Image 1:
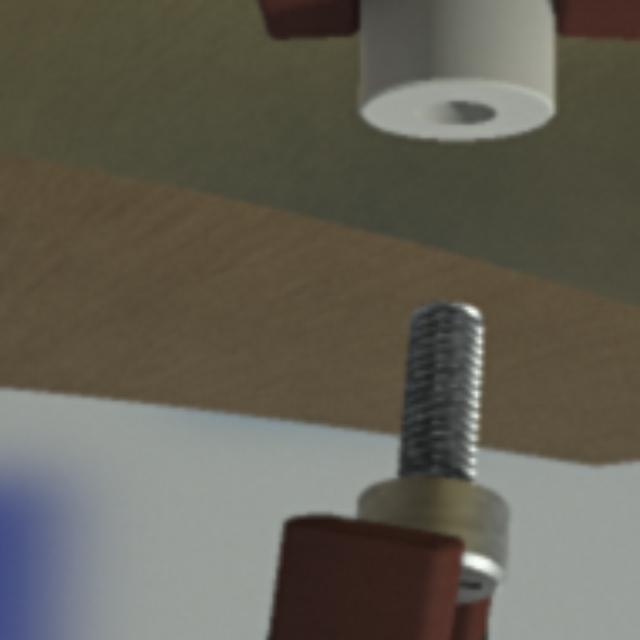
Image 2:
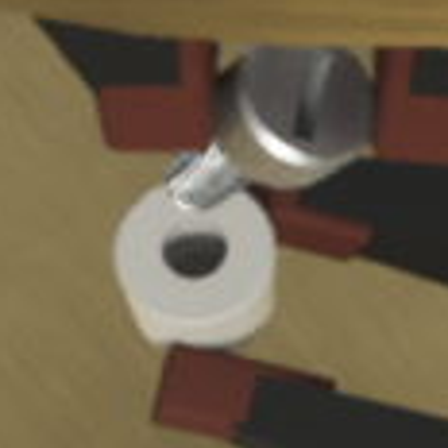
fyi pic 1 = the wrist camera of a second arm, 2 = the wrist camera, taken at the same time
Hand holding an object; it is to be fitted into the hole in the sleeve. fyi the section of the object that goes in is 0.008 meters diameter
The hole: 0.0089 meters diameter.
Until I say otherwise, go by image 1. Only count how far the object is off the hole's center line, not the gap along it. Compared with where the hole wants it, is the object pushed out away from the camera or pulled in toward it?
Pulled in

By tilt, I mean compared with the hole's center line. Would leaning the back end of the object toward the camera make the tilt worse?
Yes
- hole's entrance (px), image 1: (457, 113)
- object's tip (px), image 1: (446, 318)
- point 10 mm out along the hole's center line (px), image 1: (457, 198)
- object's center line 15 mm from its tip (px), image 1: (437, 442)
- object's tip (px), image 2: (194, 181)
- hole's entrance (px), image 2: (194, 248)
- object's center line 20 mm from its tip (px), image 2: (267, 126)
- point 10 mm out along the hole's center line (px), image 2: (189, 225)
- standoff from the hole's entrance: 23.6 mm
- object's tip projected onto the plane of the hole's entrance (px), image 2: (204, 242)
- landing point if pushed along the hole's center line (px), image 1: (446, 110)

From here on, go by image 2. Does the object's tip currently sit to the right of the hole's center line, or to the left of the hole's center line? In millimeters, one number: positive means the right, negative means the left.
1.5

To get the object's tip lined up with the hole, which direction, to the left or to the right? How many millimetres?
left, 1.5 mm
